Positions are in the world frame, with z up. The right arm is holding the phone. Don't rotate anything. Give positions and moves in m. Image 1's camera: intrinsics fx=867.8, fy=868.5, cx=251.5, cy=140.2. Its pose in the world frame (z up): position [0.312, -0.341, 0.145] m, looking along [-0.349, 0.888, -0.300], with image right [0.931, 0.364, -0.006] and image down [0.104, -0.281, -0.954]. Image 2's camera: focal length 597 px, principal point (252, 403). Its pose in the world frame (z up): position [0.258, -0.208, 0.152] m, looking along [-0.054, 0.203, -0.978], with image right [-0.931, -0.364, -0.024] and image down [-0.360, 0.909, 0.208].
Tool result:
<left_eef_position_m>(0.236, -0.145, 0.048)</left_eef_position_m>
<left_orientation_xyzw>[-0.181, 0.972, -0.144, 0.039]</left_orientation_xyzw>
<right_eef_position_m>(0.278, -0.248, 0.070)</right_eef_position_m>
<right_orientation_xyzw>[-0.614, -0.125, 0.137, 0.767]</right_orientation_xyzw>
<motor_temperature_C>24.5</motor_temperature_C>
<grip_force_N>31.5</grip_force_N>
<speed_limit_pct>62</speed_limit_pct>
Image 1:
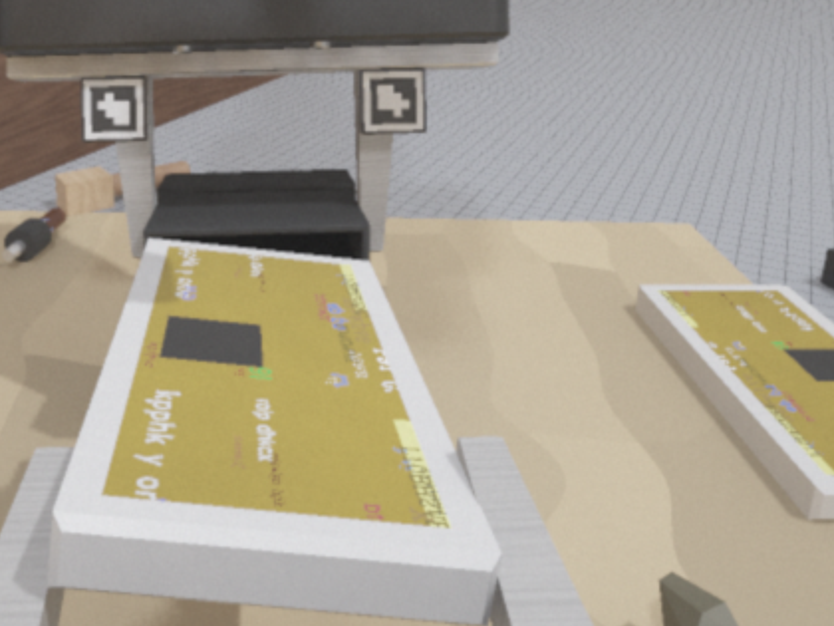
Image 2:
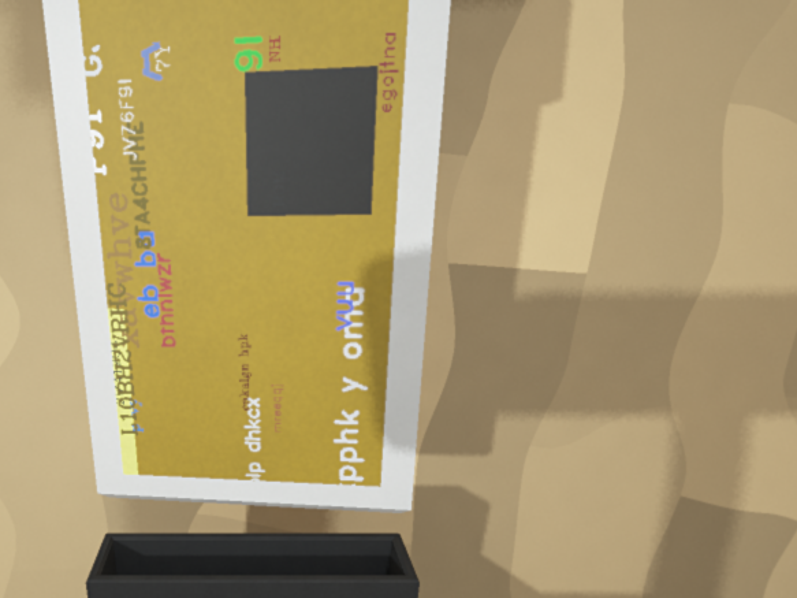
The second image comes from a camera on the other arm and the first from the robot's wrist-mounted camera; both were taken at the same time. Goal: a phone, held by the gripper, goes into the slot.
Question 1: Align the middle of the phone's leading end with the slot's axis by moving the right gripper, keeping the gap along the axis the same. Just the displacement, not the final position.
(0.000, 0.000, 0.000)
